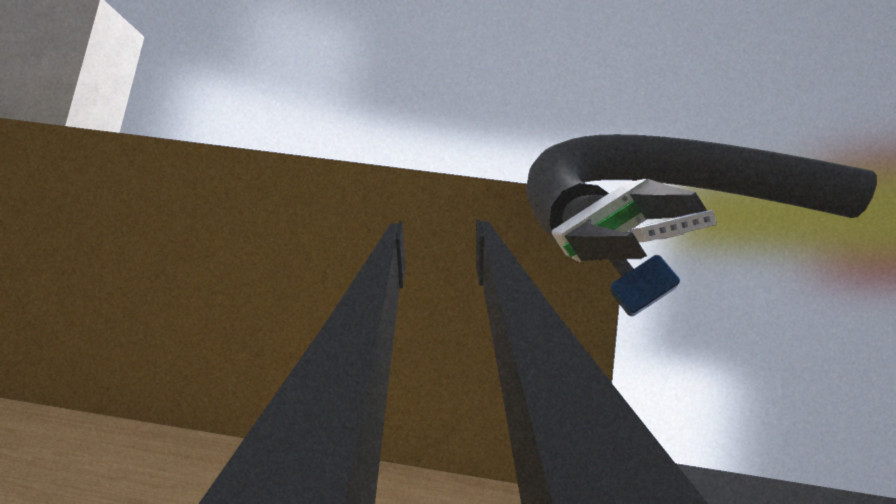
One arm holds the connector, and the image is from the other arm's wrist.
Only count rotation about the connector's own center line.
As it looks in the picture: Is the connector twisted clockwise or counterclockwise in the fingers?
clockwise
